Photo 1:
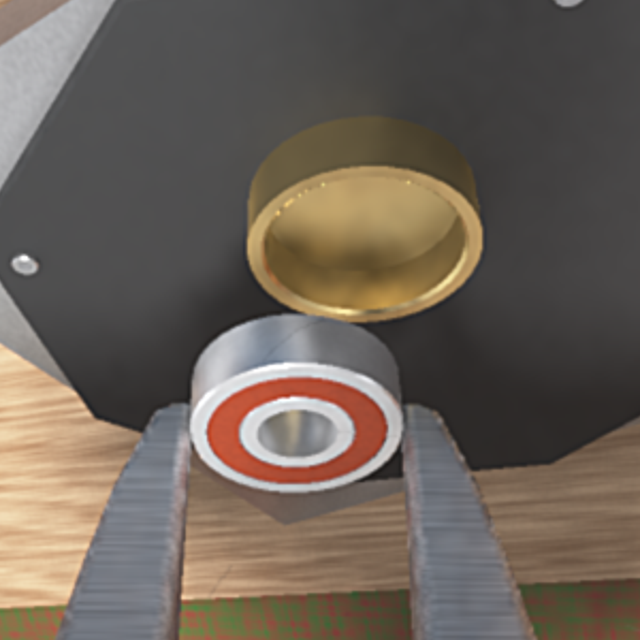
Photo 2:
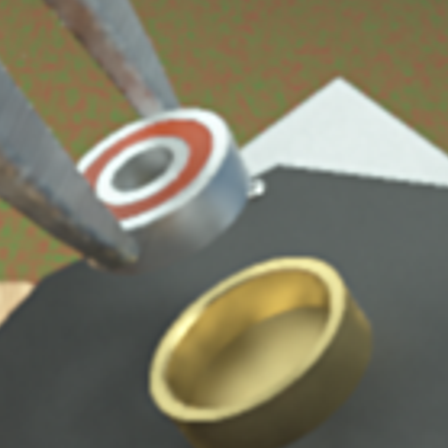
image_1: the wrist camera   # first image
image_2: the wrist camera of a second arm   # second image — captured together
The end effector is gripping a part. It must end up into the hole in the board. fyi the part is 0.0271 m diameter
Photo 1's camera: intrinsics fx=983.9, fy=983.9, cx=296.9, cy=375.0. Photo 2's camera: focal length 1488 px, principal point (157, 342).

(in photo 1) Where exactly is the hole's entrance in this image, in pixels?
(364, 251)
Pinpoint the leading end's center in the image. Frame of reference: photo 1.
(295, 384)
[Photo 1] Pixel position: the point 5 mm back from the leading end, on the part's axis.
(296, 414)
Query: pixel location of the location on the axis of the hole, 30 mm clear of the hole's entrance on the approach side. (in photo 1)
(375, 439)
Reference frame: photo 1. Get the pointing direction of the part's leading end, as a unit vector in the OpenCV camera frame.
[-0.02, -0.77, 0.64]
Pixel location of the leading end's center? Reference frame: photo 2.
(166, 210)
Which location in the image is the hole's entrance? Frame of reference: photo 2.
(245, 336)
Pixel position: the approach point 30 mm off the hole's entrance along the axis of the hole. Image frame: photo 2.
(137, 189)
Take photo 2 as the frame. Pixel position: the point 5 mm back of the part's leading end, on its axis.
(151, 185)
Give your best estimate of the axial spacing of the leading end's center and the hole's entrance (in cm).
1.92 cm
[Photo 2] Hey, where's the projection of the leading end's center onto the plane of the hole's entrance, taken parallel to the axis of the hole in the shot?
(230, 300)
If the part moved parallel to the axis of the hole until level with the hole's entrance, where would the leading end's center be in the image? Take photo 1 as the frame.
(294, 272)
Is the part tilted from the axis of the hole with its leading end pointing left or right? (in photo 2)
Left
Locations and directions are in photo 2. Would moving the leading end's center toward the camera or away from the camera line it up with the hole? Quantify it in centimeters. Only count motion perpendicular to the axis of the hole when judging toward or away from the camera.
Toward, 1.05 cm
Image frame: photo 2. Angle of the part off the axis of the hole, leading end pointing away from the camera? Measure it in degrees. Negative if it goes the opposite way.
4
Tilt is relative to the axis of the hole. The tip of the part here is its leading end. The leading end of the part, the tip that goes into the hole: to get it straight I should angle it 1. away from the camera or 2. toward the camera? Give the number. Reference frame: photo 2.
2
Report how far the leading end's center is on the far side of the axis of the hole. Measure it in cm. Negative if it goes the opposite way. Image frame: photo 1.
0.39
